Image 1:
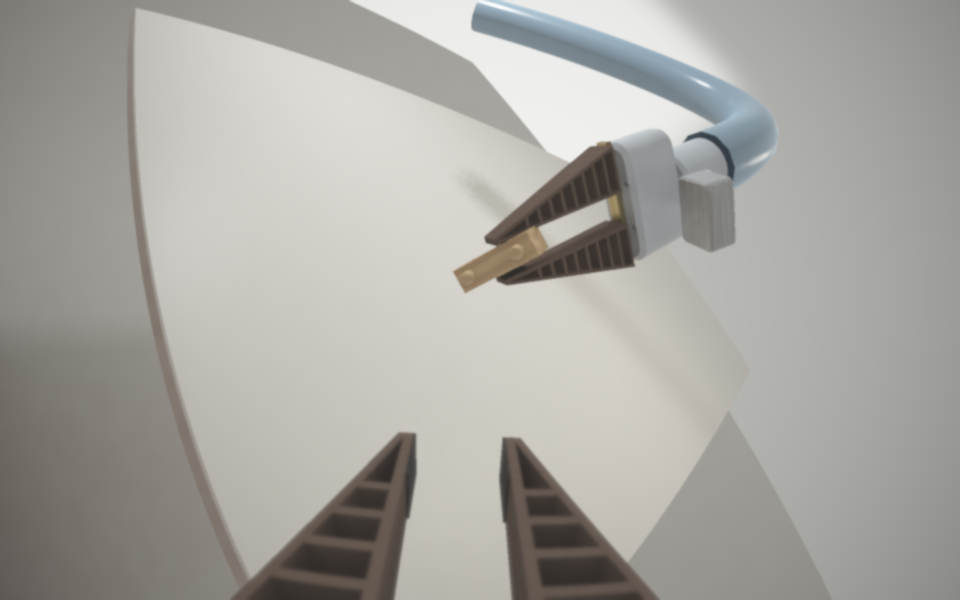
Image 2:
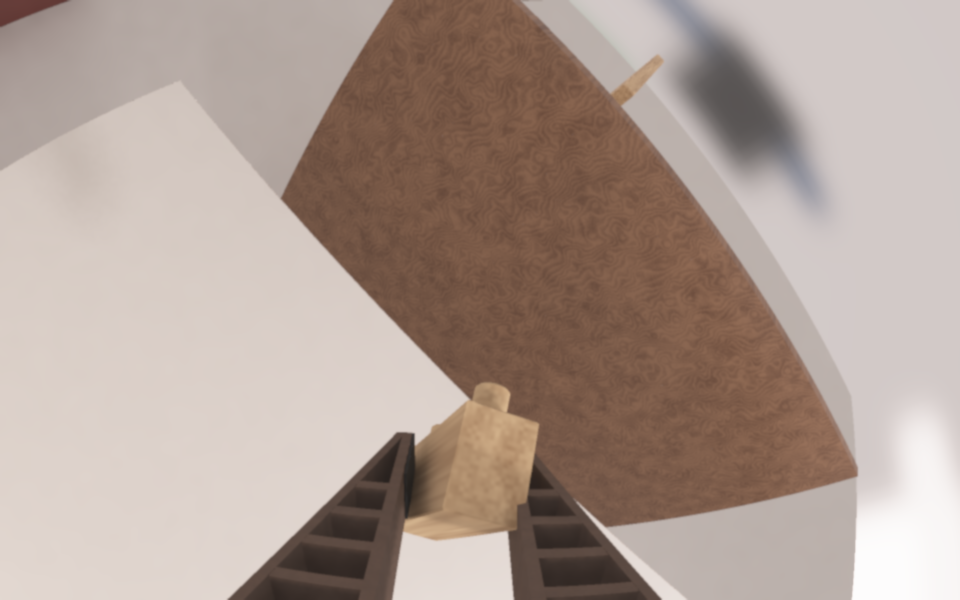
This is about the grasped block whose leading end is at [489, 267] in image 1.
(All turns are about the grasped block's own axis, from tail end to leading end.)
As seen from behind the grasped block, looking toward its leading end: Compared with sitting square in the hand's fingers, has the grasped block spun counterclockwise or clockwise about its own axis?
clockwise
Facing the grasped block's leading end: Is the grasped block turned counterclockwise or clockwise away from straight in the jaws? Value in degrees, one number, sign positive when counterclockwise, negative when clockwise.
19
